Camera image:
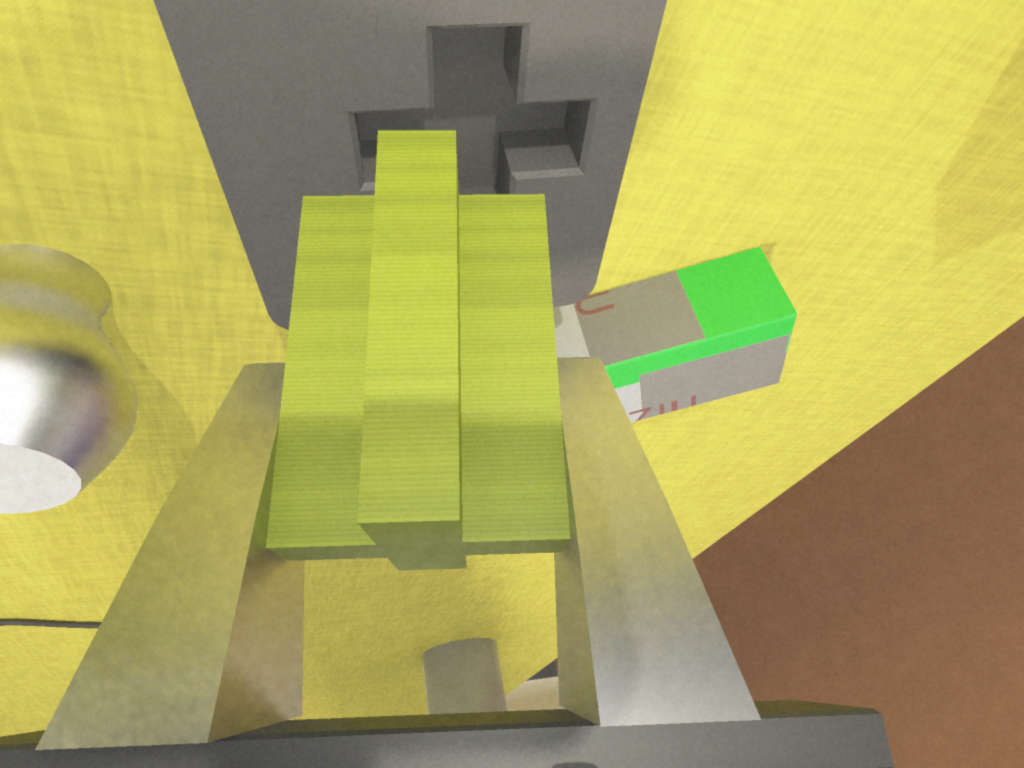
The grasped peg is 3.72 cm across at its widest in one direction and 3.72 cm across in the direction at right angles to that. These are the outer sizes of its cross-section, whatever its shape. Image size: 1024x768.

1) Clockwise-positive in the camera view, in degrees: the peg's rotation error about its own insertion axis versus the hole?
-3°
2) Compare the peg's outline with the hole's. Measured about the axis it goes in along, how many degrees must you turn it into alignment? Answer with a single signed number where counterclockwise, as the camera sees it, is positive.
-3 degrees
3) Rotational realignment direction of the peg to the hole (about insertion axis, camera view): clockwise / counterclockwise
clockwise
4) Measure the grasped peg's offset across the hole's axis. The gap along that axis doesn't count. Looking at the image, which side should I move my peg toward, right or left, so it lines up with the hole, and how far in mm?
Right, 10.5 mm
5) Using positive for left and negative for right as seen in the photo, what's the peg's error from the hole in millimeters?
+10.5 mm
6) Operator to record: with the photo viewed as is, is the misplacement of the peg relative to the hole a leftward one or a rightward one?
Leftward
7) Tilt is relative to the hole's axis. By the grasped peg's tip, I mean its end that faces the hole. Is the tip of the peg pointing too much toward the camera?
Yes
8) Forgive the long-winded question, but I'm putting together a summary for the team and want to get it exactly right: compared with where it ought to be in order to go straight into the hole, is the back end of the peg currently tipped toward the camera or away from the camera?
Away
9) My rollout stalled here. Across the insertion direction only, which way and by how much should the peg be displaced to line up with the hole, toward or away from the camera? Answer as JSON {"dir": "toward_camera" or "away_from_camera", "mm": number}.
{"dir": "away_from_camera", "mm": 1.4}
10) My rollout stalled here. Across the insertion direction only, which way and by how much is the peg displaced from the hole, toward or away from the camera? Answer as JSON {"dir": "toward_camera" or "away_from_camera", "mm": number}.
{"dir": "toward_camera", "mm": 1.4}
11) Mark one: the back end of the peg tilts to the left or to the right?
left
